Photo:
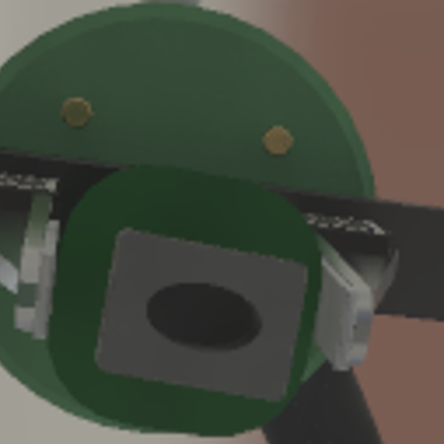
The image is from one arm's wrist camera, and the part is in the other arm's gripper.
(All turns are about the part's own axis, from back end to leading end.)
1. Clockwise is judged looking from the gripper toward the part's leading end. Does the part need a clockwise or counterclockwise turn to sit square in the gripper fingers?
clockwise
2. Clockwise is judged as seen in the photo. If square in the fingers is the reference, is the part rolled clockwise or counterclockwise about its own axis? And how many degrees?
clockwise, 4°
